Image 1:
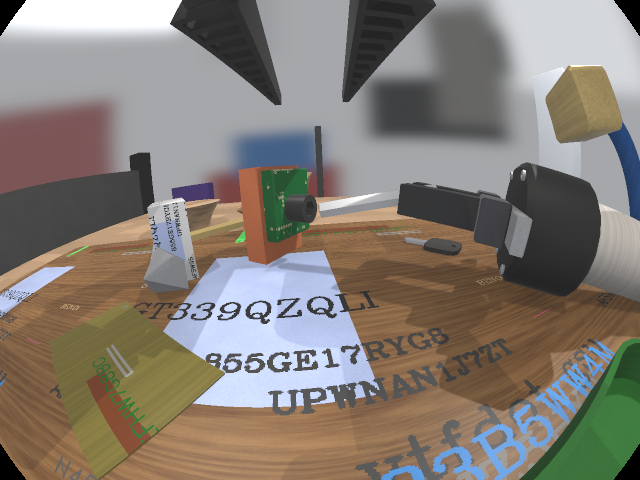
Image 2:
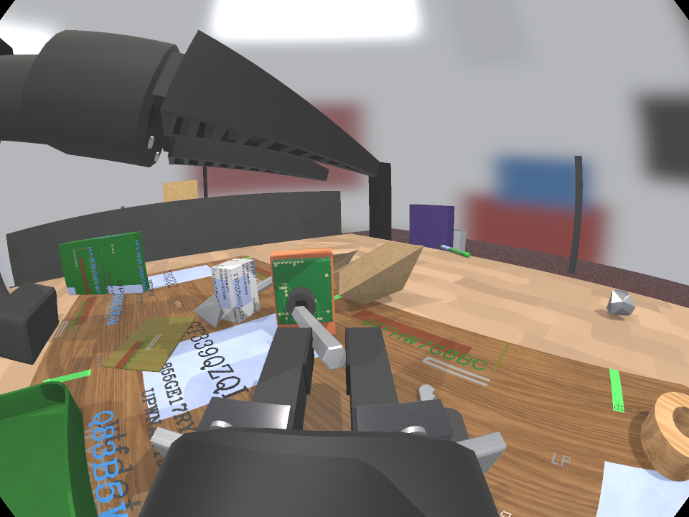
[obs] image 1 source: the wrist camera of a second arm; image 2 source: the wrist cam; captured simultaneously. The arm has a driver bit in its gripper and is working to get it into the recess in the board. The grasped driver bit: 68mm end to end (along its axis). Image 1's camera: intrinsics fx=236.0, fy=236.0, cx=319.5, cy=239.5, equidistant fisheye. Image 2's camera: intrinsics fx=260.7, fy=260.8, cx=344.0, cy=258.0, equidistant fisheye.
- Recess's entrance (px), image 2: (301, 307)
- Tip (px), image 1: (320, 210)
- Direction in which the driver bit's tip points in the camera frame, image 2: [-0.34, -0.03, 0.94]
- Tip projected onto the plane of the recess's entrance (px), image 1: (309, 209)
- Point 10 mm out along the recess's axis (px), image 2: (300, 314)
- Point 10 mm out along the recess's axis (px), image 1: (324, 209)
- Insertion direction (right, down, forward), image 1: [-0.88, -0.10, 0.47]
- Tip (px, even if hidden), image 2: (299, 313)
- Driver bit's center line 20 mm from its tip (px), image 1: (353, 204)
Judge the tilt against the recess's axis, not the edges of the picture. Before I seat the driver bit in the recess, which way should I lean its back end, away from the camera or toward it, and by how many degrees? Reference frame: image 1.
Toward the camera, by 10 degrees.
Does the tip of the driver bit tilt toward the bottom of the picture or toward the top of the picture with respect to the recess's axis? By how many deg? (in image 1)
12° down
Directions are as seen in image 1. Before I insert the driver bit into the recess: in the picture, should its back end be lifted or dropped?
Dropped
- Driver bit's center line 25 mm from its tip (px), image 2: (308, 324)
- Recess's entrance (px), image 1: (310, 208)
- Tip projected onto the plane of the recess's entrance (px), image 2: (300, 307)
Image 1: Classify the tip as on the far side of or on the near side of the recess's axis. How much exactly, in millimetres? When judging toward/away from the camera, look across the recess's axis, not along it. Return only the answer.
0.7 mm to the near side
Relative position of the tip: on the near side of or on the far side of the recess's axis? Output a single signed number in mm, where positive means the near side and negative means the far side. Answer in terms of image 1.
0.7
